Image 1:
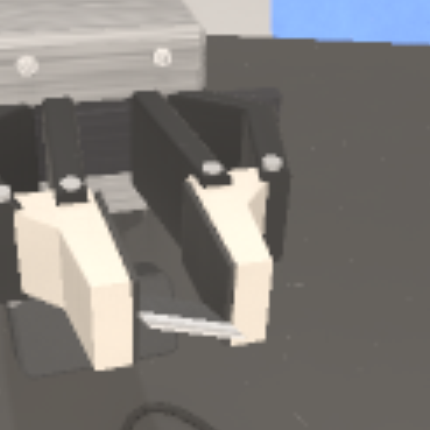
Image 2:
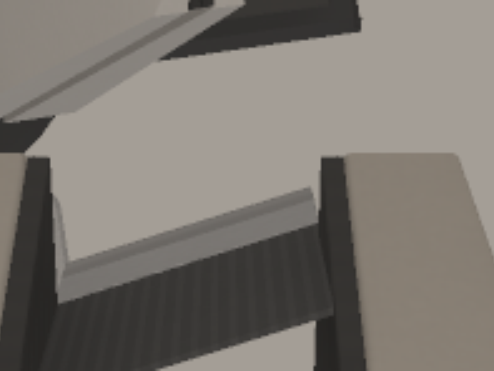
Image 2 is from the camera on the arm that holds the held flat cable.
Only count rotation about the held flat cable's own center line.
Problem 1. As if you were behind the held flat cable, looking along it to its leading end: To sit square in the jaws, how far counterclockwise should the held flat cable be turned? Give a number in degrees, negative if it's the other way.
-17.5

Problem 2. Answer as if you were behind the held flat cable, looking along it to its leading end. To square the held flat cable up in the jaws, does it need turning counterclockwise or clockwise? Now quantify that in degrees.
17.5 deg clockwise
